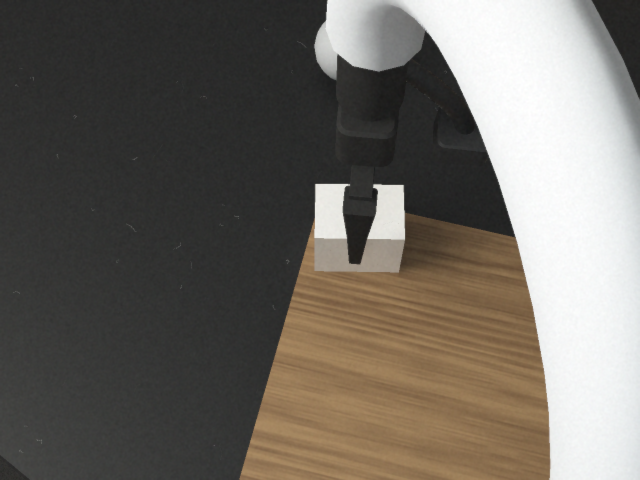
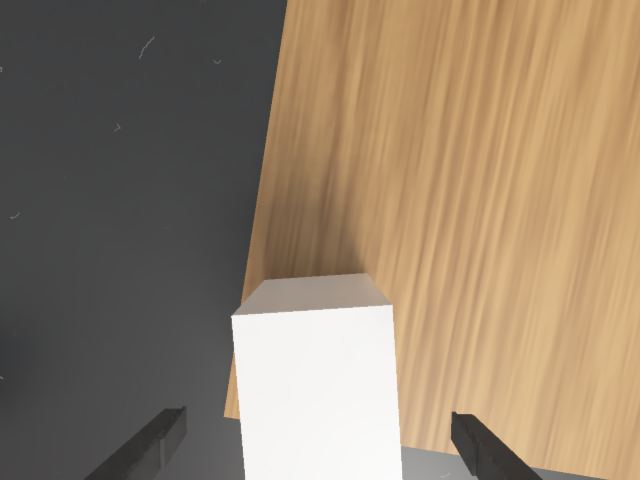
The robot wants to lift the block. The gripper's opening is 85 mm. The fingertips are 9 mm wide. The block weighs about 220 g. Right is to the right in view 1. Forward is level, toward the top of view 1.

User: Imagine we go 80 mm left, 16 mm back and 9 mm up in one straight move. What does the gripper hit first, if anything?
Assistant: Nothing
